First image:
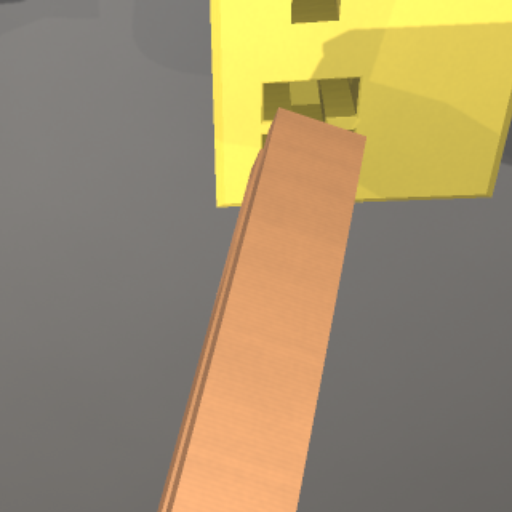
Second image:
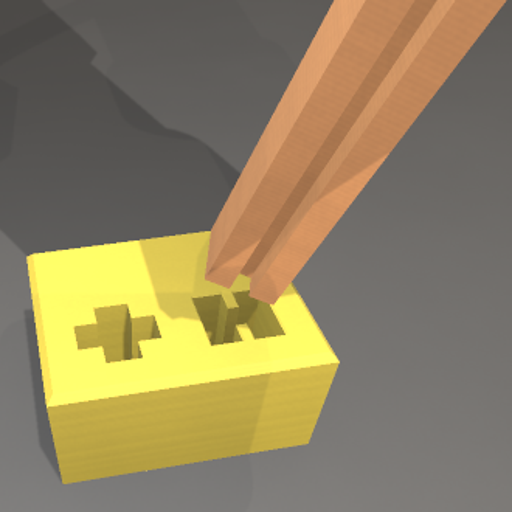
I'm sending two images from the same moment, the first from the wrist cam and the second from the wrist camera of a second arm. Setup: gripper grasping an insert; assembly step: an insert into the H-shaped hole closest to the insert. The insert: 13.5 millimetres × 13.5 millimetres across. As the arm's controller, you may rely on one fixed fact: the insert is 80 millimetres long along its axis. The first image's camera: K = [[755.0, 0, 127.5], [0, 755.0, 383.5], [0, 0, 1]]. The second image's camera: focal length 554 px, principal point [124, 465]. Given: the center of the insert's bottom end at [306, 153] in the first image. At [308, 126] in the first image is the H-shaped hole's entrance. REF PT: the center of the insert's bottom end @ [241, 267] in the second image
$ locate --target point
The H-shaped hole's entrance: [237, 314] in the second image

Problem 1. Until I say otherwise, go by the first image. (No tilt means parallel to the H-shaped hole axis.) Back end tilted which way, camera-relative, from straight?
Away from the camera.

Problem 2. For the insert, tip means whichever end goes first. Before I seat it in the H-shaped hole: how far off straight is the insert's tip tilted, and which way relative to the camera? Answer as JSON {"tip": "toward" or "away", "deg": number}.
{"tip": "toward", "deg": 15}

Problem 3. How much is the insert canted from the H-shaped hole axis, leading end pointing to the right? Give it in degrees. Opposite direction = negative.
+14

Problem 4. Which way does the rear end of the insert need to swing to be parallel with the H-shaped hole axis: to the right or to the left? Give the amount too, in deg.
14° right

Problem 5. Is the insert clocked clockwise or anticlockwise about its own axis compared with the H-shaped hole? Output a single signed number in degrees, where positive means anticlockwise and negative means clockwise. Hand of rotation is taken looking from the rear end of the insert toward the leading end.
-19

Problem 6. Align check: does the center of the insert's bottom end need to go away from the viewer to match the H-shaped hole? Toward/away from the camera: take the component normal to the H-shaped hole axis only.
Yes

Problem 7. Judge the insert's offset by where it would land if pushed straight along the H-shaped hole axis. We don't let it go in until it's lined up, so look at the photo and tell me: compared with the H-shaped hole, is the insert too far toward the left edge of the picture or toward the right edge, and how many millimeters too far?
Toward the left edge, 0.9 mm
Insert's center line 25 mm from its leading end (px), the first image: [275, 283]
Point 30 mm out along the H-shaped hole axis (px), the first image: [321, 224]
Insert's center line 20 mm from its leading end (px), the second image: [303, 169]
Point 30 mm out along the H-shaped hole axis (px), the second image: [263, 161]
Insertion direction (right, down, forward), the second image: [0.03, 0.59, 0.81]
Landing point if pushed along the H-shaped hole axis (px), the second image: [233, 319]
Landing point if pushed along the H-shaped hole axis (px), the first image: [302, 119]
